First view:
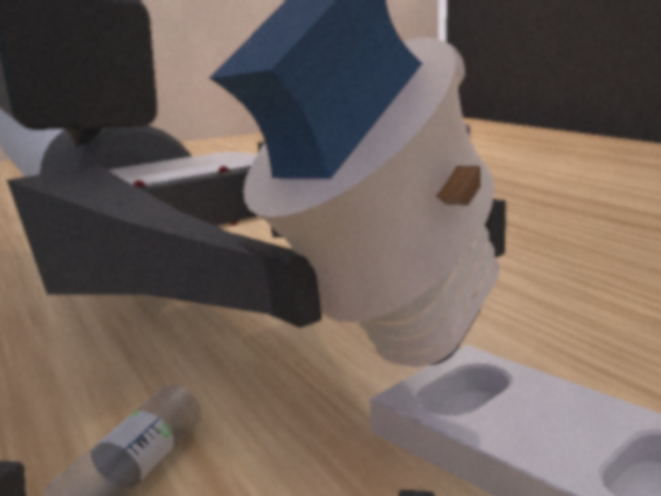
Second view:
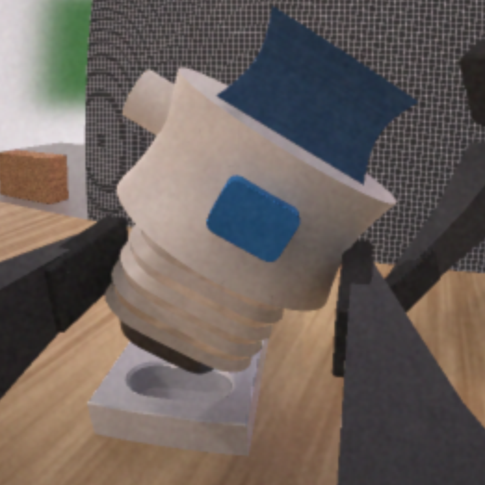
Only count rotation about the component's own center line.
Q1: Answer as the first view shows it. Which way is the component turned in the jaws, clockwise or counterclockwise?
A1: counterclockwise
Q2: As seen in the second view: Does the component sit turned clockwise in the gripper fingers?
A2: no
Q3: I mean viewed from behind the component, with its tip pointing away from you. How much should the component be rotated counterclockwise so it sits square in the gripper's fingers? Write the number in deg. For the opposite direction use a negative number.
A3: -12
